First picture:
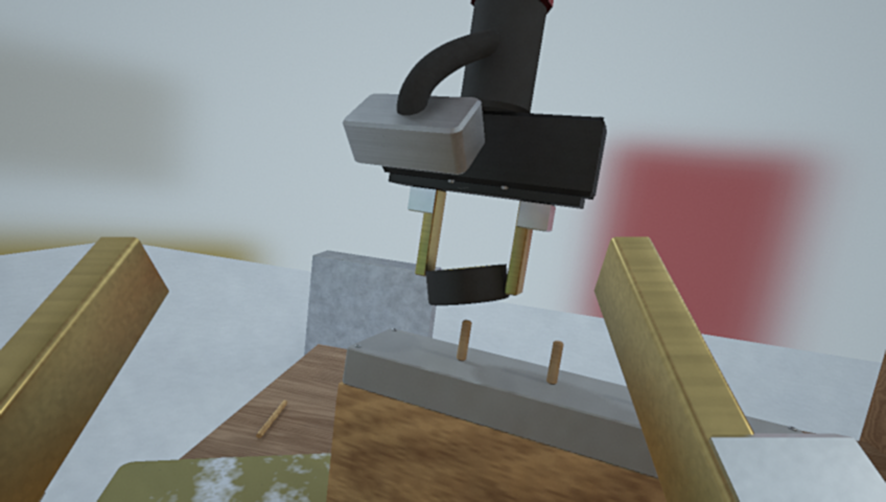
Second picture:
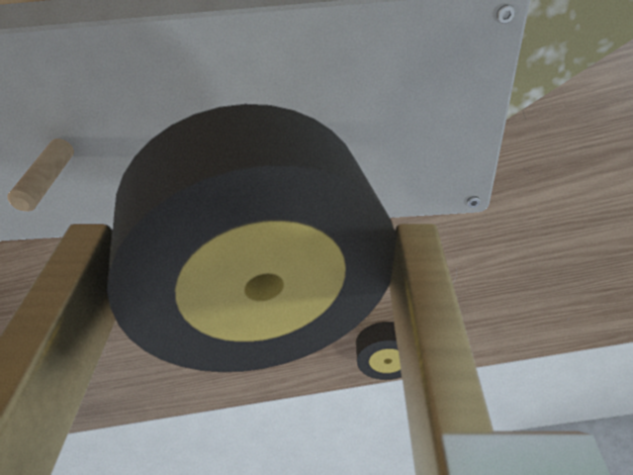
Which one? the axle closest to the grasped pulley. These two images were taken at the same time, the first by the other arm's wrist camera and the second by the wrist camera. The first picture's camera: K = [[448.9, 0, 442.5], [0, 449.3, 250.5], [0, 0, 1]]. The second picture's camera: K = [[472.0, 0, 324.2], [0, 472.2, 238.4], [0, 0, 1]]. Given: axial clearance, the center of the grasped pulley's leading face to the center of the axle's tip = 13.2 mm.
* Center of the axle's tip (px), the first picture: (467, 320)
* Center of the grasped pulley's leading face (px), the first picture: (468, 300)
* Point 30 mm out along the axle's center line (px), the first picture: (475, 274)
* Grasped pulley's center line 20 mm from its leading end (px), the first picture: (465, 268)
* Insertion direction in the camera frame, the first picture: [-0.16, 0.99, 0.07]
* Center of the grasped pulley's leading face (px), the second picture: (246, 215)
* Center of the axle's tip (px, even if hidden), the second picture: (254, 189)
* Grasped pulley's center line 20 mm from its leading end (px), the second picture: (263, 284)
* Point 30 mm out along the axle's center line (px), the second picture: (236, 284)
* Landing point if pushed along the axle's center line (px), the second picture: (253, 179)
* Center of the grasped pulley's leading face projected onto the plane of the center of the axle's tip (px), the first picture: (465, 321)
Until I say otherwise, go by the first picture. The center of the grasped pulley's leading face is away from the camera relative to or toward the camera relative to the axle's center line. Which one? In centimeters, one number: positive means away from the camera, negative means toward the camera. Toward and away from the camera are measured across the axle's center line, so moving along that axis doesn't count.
-0.26
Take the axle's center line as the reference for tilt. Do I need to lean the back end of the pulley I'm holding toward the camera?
Yes.
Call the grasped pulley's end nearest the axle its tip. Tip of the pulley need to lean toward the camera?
No
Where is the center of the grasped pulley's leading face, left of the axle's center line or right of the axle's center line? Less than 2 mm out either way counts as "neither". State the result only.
neither
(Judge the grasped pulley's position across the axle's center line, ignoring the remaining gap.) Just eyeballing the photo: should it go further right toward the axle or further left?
It should go further right.
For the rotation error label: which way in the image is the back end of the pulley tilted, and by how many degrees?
Left, 14.8°
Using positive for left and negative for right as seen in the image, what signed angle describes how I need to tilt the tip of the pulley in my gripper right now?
14.8°
